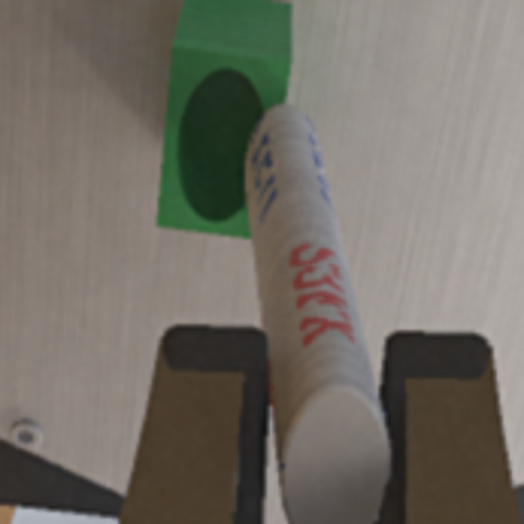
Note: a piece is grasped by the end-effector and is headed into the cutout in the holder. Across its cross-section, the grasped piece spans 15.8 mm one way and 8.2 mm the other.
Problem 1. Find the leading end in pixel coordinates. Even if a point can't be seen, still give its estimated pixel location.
[283, 174]
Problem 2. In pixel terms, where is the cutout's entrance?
[221, 148]
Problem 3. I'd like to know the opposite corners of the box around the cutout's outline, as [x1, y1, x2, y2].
[176, 68, 266, 222]
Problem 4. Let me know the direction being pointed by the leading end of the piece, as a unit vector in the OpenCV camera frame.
[-0.07, -0.59, 0.80]
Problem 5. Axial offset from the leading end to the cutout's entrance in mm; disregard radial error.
0.5 mm
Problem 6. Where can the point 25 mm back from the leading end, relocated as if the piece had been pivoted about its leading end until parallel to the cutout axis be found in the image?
[281, 278]
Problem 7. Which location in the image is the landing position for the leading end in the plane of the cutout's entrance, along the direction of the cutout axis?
[283, 172]
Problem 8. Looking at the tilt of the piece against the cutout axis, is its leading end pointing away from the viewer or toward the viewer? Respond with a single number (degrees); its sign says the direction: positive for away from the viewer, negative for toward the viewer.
-1
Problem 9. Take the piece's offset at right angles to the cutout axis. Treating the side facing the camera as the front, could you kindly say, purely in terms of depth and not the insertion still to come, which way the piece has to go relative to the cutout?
Toward the front
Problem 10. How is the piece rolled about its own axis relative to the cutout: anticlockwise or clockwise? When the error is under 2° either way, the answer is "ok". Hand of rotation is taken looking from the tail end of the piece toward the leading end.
Anticlockwise
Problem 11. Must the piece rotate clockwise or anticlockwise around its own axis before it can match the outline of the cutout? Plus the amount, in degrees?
7° clockwise
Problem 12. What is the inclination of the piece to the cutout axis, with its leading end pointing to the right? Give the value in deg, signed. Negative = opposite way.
-4
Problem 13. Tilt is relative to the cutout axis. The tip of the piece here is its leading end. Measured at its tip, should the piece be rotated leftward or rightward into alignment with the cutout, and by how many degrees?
Rightward, 4°
